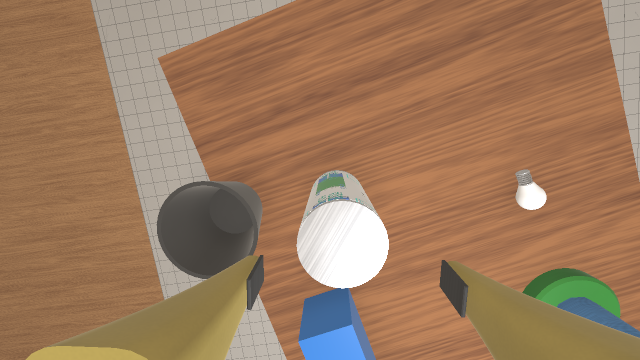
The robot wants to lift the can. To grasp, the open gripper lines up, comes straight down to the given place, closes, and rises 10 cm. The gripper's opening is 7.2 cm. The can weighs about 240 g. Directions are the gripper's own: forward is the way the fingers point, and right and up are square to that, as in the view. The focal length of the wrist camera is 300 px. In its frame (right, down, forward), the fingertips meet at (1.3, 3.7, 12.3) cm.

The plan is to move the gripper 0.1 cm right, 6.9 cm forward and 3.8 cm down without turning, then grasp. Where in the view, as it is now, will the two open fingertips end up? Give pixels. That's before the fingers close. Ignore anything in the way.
(288, 274) and (398, 277)

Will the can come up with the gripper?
No

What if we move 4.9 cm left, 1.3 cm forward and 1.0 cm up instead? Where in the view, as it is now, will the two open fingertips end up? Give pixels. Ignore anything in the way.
(162, 231) and (320, 235)

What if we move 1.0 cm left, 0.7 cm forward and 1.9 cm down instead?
(244, 301) and (407, 306)

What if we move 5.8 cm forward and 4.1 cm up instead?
(284, 156) and (409, 158)

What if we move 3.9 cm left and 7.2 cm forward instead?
(227, 216) and (338, 219)

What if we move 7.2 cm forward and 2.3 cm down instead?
(288, 251) and (397, 254)

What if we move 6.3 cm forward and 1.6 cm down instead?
(286, 246) and (401, 249)
